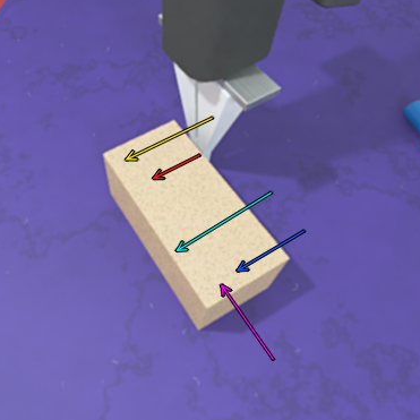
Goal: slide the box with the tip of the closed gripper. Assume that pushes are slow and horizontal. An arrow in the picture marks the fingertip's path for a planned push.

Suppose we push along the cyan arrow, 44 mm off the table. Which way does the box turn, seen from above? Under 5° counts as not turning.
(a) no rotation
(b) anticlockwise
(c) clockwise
c
